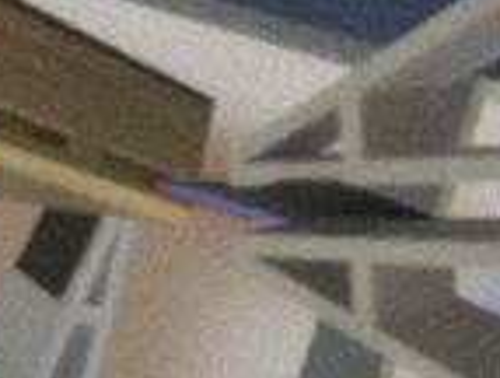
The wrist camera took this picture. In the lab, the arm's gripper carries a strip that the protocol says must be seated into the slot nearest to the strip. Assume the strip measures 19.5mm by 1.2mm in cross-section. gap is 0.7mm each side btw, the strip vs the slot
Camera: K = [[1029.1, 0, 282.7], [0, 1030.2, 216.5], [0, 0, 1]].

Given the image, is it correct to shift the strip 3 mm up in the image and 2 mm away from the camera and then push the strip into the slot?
Not yet. Tilt the strip's tail end 3.8° down in the image and 13.9° away from the camera, pivoting on its leading end. Then make that move, and push it straight in.
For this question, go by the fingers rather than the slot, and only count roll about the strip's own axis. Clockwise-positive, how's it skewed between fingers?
+21.2°
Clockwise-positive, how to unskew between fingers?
-21.2°
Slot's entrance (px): [147, 172]
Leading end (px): [196, 200]
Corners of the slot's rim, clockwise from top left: [102, 146], [191, 181], [188, 196], [98, 163]
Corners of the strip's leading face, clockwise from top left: [141, 178], [247, 212], [246, 220], [140, 186]
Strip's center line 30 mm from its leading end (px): [345, 203]
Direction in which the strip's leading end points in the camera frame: [-0.66, -0.02, 0.75]
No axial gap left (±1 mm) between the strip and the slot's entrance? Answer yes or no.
No
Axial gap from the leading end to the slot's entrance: 12 mm
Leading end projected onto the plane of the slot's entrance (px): [134, 192]
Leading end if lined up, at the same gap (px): [209, 179]
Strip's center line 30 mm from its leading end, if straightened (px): [379, 222]
